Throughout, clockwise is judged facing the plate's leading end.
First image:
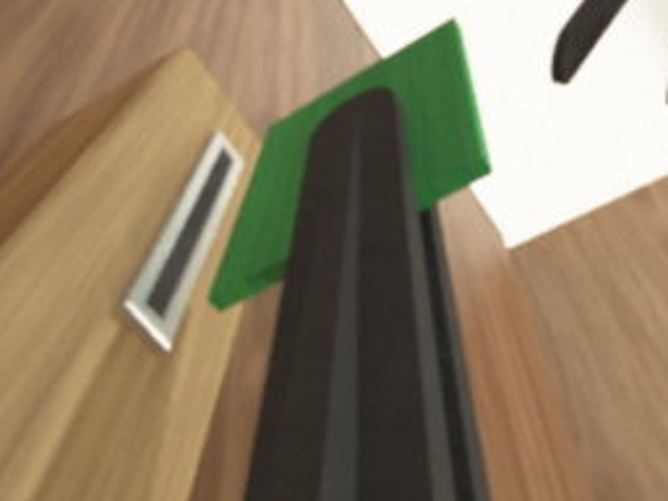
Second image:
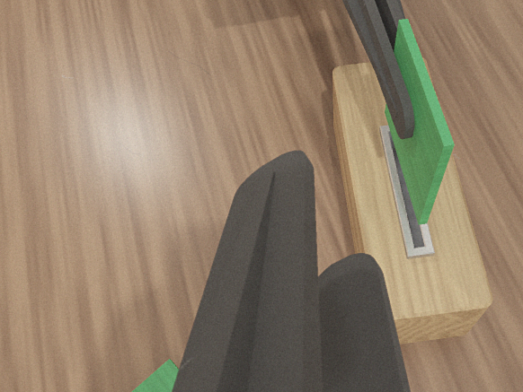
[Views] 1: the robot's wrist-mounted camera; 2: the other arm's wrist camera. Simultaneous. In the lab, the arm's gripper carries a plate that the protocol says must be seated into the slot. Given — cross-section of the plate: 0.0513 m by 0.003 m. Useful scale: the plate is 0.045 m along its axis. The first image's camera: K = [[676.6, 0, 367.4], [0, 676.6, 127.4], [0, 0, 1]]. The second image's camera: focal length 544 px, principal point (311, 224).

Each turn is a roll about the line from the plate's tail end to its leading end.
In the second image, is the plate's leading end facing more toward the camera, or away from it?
away
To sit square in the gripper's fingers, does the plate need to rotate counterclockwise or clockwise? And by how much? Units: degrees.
2 deg clockwise
